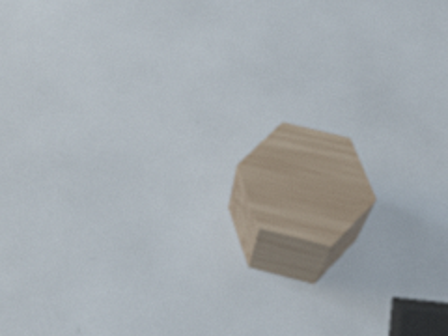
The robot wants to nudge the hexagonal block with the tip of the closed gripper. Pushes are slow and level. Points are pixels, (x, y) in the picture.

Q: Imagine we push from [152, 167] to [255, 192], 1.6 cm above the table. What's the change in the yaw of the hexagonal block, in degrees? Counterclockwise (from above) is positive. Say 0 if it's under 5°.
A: 0
